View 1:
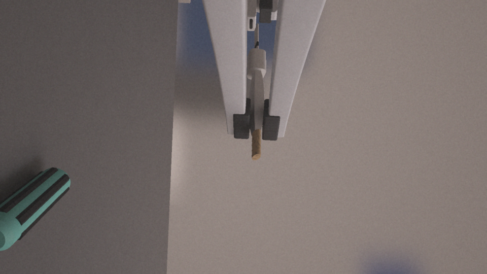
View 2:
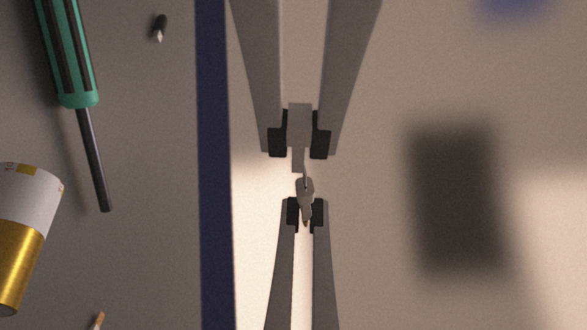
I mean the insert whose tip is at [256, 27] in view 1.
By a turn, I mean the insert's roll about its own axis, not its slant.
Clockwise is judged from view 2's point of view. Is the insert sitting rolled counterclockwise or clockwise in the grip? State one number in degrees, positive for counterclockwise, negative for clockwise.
14
